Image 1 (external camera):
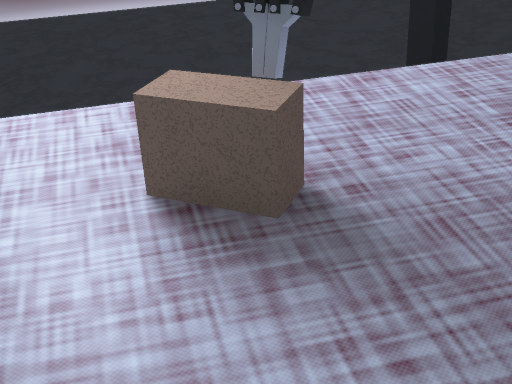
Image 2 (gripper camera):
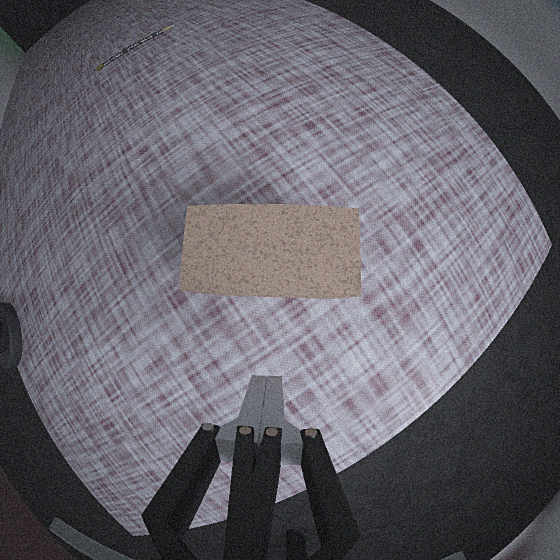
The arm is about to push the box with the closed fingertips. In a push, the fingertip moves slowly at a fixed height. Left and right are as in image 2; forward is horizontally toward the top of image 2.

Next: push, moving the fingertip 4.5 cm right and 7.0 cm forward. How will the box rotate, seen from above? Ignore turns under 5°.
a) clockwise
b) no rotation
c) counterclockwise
c

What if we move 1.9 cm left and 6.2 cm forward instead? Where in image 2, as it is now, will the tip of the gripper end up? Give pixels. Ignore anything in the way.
(232, 275)

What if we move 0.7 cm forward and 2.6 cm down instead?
(269, 363)
